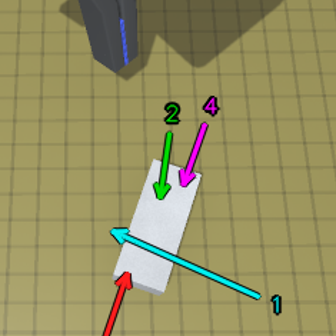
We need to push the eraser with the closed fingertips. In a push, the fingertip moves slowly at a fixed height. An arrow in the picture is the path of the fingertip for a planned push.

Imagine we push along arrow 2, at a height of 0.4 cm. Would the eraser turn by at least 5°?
No.
